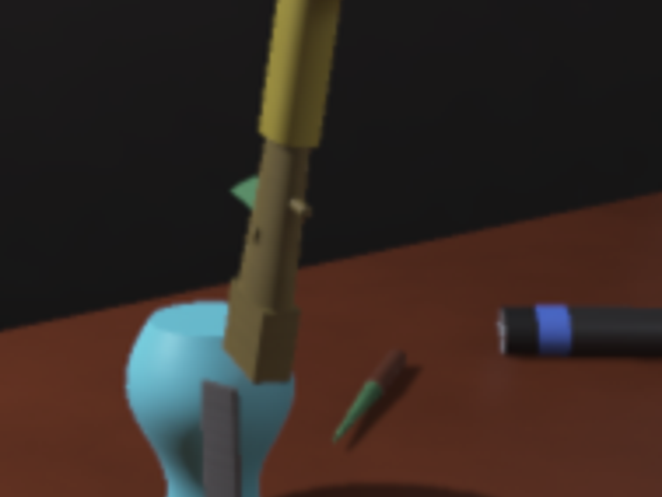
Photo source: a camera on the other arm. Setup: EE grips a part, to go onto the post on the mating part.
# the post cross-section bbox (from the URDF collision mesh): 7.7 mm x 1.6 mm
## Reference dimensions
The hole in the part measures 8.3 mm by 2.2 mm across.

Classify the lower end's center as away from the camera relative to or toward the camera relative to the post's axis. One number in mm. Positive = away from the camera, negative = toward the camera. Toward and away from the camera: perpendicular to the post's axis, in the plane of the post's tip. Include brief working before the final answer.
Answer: Lower end at [255, 365], post at [219, 385]
Gap along the axis ≈ 4.9 mm
Pushed straight on, it lands at [256, 394]
Its miss has a component of 9.6 px toward the camera
Scale that way ≈ 2.05 px/mm
Offset = 9.6 / 2.05 = 4.7 mm
Answer: -4.7

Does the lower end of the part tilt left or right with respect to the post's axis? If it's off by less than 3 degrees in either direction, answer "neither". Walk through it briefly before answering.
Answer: Lower end at [255, 365]
50 mm back along its center line: [298, 70]
If it were straight, that would be at [246, 60]
The difference has a component of 50.6 px right
At about 6.43 px/mm, that's 50.6 / 6.43 = 7.9 mm
Its tail end leans asin(7.9 / 50) = 9° that way, so its lower end points left
Answer: left

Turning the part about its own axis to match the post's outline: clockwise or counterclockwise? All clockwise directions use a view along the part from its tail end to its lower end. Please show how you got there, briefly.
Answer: Across its lower end, its midline runs from [236, 366] to [273, 364]
Matched to the post, that would run from [242, 370] to [267, 360]
So it's rolled about 27° clockwise
Answer: counterclockwise

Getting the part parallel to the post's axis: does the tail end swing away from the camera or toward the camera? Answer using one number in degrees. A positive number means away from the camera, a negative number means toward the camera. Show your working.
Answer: If it were straight, the part would be seen about 72° from end-on
It's seen about 65° from end-on
Its tail end leans 72 - 65 = 7° toward the camera, so its lower end points away from the camera
Answer: 7

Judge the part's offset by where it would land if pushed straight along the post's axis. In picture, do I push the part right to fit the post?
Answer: No
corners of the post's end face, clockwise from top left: [199, 381], [205, 379], [240, 388], [234, 391]
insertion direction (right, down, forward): [0.04, 1.00, 0.08]
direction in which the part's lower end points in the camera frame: [-0.10, 0.97, 0.23]
